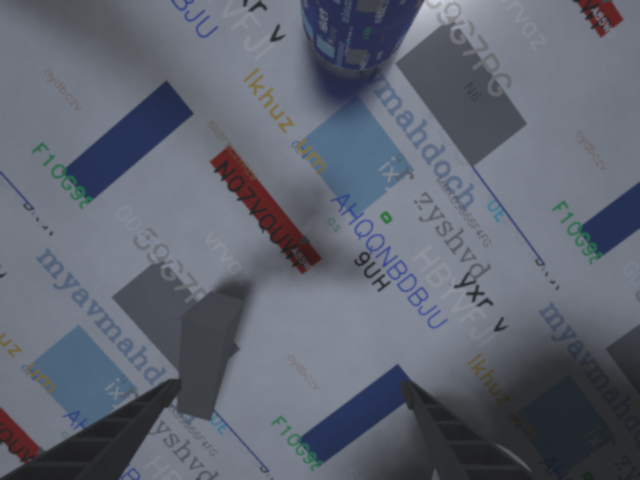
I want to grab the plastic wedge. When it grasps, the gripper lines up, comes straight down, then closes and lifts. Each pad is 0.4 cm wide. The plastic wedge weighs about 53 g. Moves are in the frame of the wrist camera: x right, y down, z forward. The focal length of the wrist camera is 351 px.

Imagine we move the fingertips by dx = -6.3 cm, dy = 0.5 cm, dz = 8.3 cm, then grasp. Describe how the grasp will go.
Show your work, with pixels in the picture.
Open fingertips: [135, 338] and [274, 339]
Their height above the table: 1.1 cm
Way in: clear.
The fingers overlap it by 2.8 cm from their tips.
Width at the pads: 2.5 cm
Once gripped, the pads press on it about 15° from head-on.
Weight: about 53 g
Center of mass: [208, 349], 0.4 cm horizontally from the middle of where it's gripped
The pads can hold that.
Answer: It's held firmly, and lifts cleanly.
